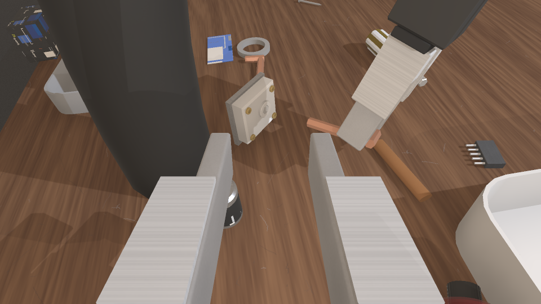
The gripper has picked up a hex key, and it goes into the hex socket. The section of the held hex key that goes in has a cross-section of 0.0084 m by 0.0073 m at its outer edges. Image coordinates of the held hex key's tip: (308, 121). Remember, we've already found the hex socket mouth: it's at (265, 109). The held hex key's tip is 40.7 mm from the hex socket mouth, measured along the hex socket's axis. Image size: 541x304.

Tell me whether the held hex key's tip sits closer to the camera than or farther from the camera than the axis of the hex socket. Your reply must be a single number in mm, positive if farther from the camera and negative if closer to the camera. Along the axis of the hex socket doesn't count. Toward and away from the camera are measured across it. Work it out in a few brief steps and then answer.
Tip at (308, 121), hex socket at (265, 109)
Gap along the axis ≈ 40.7 mm
Pushed straight in, it lands at (269, 106)
Its miss has a component of 2.2 px farther from the camera
Scale that way ≈ 0.53 px/mm
Offset = 2.2 / 0.53 = 4.2 mm
Final answer: 4.2
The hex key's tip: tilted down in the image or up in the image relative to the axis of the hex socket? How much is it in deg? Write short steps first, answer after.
Tip at (308, 121)
50 mm back along its center line: (364, 139)
If it were straight, that would be at (362, 143)
The difference has a component of 4.3 px up in the image
At about 1.26 px/mm, that's 4.3 / 1.26 = 3.4 mm
Its tail end leans asin(3.4 / 50) = 4° that way, so its tip points down in the image
Final answer: Down, 4°
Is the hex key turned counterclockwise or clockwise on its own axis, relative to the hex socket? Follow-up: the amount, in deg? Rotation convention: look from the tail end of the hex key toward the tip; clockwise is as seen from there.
Hard to tell from this view: somewhere between 56° clockwise and 9° clockwise. I'd look again from closer, or from another side.
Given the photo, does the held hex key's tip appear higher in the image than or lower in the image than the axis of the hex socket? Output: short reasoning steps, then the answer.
Tip at (308, 121), hex socket at (265, 109)
Gap along the axis ≈ 40.7 mm
Pushed straight in, it lands at (269, 106)
Its miss has a component of 4.5 px up in the image
Scale that way ≈ 1.11 px/mm
Offset = 4.5 / 1.11 = 4.1 mm
Final answer: Higher
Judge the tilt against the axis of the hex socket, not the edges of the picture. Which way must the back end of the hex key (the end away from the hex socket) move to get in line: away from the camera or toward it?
Toward it
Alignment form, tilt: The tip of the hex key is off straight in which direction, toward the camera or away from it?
The tip is off straight by 4° toward the camera.
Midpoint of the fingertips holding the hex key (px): (356, 134)
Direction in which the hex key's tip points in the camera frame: [-0.87, -0.33, 0.37]
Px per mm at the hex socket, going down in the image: 1.1
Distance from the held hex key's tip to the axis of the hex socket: 5.9 mm
